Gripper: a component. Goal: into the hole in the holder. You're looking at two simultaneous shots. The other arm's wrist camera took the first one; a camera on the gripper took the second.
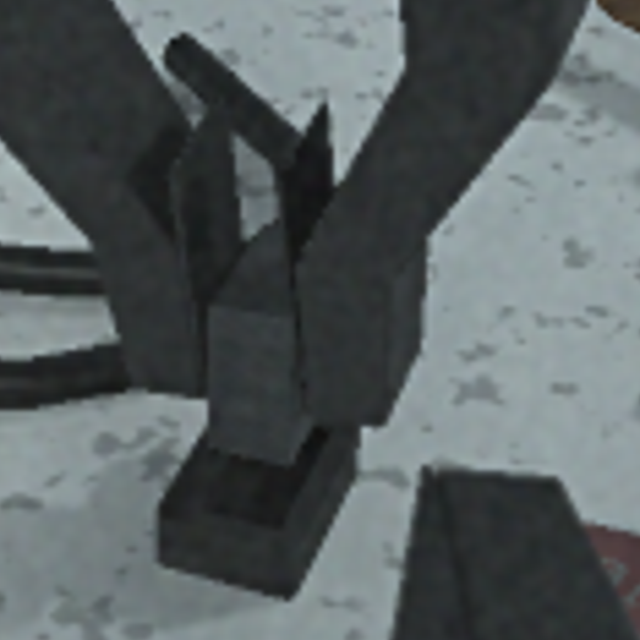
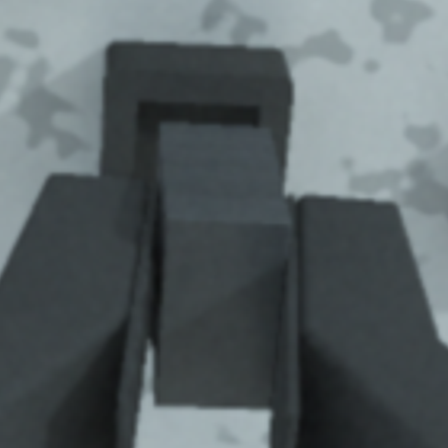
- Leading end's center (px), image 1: (274, 414)
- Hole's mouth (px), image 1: (260, 467)
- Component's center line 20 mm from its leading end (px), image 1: (277, 273)
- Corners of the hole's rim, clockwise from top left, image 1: (242, 407), (332, 430), (280, 530), (185, 505)
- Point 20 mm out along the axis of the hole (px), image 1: (265, 334)
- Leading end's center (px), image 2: (208, 212)
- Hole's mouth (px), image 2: (192, 195)
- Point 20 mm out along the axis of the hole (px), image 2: (207, 297)
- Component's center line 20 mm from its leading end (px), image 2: (220, 316)
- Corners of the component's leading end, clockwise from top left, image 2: (160, 121), (269, 127), (253, 298), (149, 294)
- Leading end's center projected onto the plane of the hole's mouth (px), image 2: (203, 180)
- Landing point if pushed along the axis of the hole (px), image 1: (272, 460)

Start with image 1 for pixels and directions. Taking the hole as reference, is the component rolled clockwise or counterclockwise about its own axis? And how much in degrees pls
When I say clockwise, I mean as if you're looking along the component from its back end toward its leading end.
0.0°

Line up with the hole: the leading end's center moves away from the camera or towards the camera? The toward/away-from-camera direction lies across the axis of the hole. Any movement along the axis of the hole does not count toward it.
Towards

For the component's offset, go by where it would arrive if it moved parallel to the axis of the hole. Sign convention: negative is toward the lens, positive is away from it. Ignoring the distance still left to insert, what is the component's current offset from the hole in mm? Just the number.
1

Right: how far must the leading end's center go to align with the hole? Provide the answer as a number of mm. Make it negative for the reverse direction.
-1

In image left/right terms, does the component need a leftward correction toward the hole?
Yes

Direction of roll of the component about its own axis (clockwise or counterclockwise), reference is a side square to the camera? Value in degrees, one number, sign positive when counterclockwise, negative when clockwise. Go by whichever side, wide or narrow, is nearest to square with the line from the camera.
-18.6

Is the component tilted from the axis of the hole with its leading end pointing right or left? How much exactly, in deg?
Right, 0.8°

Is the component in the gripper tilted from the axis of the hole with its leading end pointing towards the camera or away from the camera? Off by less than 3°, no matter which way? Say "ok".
ok

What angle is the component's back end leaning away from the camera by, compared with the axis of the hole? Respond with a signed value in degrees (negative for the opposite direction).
1.9

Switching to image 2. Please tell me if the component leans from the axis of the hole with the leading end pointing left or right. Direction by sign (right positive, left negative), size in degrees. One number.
1.0
